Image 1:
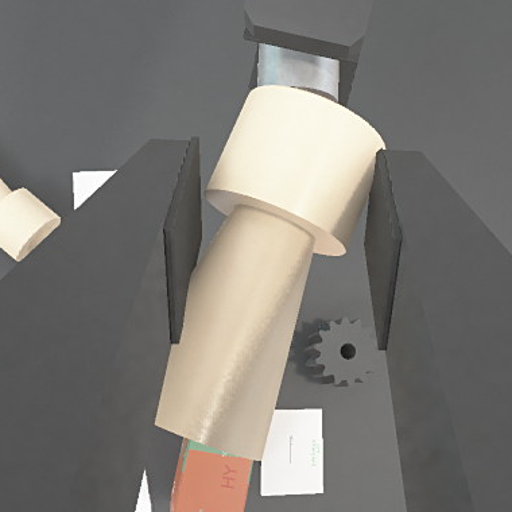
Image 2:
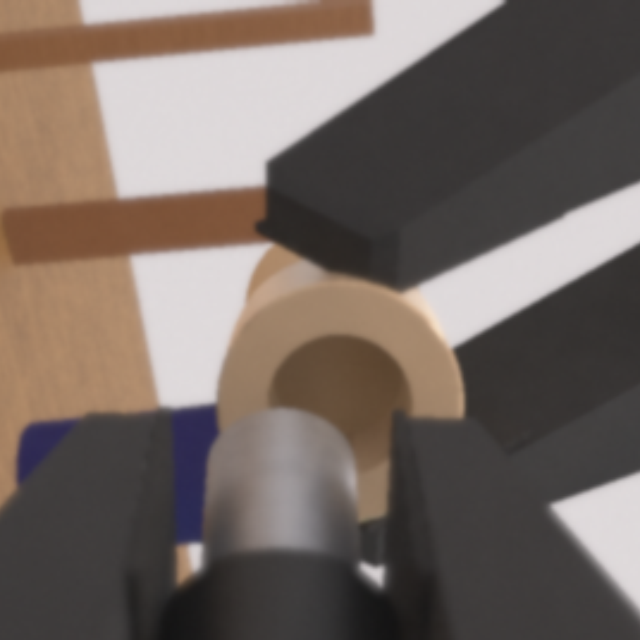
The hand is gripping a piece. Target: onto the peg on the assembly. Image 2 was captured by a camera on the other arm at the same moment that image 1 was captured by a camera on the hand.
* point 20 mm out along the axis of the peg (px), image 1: (292, 226)
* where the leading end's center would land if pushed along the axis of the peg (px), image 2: (341, 442)
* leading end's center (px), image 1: (317, 124)
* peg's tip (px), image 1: (297, 102)
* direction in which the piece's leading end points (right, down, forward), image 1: [0.37, -0.91, 0.21]
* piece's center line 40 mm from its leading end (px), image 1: (210, 375)
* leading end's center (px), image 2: (339, 407)
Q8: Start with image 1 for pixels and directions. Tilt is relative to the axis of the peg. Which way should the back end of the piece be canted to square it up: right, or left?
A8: It should be canted right.
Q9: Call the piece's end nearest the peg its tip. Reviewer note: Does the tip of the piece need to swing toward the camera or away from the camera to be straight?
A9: The tip needs to swing 2° toward the camera.
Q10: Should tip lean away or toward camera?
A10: toward
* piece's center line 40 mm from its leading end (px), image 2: (334, 323)
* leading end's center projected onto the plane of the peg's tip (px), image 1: (318, 91)
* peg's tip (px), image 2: (281, 469)
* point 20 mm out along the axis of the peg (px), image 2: (282, 347)
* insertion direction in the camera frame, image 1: [0.03, -0.98, 0.18]
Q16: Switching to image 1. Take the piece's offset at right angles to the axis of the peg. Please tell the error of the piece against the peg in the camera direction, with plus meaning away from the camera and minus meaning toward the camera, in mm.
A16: -5 mm
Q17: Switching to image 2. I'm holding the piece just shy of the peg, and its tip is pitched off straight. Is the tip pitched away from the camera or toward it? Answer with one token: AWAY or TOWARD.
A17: TOWARD
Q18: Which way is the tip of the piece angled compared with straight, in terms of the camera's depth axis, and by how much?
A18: Toward the camera, 20°
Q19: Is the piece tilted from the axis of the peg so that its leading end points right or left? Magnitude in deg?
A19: left, 1°
